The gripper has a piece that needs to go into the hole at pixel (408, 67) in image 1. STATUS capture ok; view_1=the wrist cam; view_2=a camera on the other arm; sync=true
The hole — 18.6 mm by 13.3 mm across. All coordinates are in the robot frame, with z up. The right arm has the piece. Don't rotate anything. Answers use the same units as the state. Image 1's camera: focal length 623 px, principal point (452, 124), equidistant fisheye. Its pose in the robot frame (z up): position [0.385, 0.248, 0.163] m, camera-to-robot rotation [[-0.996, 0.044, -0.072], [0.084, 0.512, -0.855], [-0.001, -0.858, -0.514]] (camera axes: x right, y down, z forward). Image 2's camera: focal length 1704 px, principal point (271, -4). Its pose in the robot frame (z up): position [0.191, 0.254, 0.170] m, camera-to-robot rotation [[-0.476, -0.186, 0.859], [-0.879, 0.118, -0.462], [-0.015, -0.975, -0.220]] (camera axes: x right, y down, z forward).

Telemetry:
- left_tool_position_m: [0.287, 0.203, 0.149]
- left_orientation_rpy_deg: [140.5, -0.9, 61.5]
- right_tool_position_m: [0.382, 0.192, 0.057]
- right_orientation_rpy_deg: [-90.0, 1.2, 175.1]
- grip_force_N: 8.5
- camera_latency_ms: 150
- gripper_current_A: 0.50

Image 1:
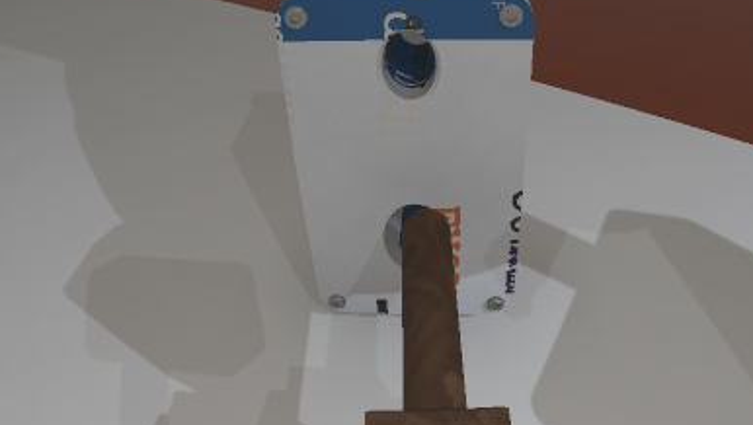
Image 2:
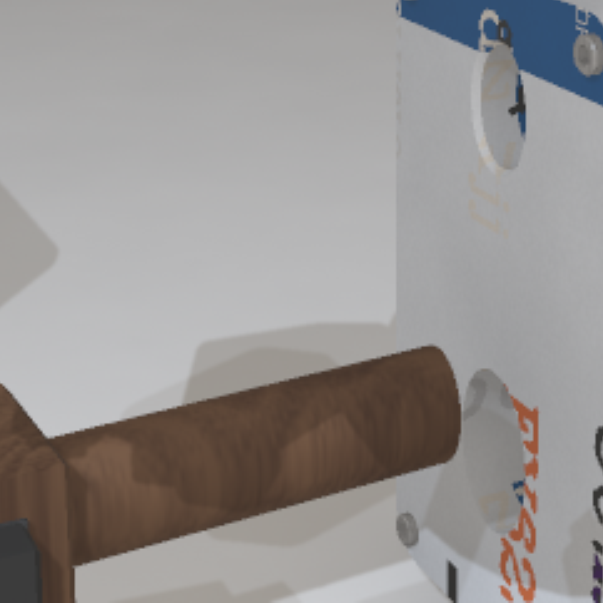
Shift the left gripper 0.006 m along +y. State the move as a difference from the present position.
[0.000, 0.006, 0.000]

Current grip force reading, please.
8.5 N
